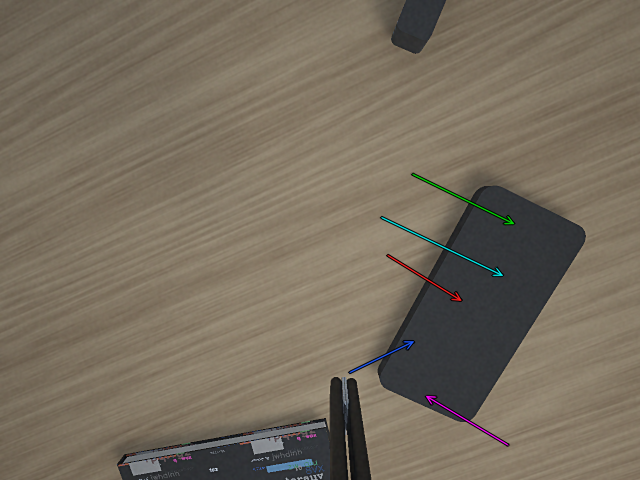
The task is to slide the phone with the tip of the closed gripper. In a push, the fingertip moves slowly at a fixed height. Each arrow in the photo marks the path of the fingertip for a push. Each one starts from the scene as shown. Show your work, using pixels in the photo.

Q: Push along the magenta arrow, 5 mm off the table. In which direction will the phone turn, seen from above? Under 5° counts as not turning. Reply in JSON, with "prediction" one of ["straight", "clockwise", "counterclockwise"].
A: Center of mass: (474, 309)
Path: (507, 444) to (426, 396)
Looking along the push, its line passes 71 mm left of the center of mass.
Pushing on the left turns it clockwise.
Answer: {"prediction": "clockwise"}

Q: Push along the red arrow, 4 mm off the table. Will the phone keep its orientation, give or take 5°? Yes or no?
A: Center of mass: (474, 309)
Path: (387, 255) to (460, 300)
The line of the push goes through the center of mass.
That leaves almost no lever to turn it.
Answer: Yes
